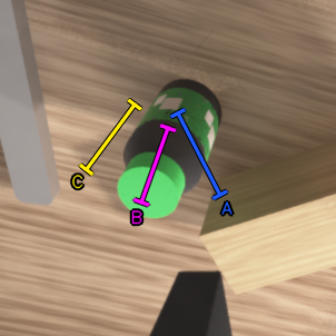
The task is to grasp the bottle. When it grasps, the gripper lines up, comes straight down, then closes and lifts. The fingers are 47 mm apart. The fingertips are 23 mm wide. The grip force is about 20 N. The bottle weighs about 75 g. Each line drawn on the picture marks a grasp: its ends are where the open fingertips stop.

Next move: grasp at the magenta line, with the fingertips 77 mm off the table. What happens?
It's held firmly, and lifts cleanly.
